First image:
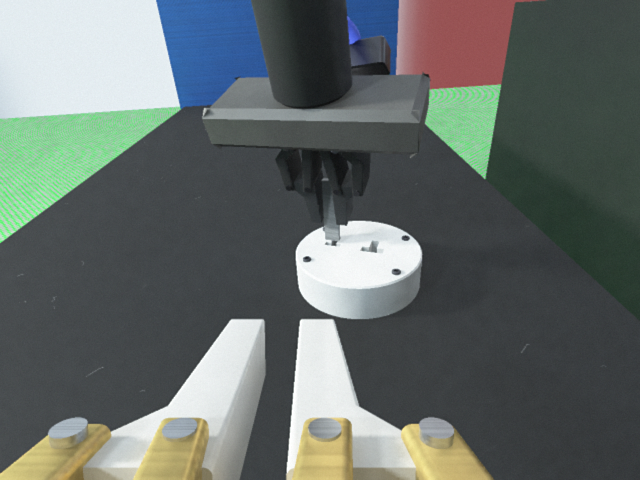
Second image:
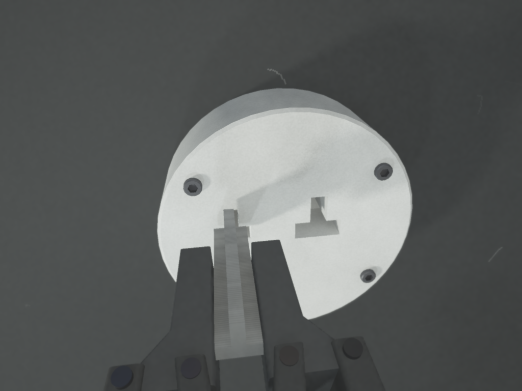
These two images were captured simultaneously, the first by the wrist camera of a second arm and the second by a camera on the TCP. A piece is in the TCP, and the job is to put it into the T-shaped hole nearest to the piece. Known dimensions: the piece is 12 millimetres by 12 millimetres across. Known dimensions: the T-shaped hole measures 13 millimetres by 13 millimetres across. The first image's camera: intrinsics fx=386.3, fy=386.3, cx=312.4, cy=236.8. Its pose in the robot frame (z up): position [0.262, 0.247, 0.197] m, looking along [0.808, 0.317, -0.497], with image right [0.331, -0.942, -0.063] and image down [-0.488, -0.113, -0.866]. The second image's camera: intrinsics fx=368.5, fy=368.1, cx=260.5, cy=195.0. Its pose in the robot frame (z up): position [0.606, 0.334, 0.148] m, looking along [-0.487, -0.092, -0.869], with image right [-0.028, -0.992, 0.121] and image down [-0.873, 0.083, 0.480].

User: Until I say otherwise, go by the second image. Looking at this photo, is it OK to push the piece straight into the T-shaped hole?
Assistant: Not yet. Shift the piece 1 mm to the right and 3 mm further from the camera. Then guide it straight in.
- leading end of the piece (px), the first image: [334, 236]
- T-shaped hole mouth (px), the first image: [334, 241]
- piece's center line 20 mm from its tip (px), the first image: [333, 215]
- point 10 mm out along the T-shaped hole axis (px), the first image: [333, 231]
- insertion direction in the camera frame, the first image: [0.06, 0.87, 0.50]
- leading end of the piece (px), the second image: [229, 223]
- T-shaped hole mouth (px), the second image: [232, 225]
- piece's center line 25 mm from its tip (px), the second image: [232, 266]
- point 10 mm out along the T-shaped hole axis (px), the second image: [234, 240]
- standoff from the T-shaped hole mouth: 3 mm
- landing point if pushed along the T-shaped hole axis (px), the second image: [229, 218]
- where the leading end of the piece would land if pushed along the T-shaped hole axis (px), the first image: [334, 239]
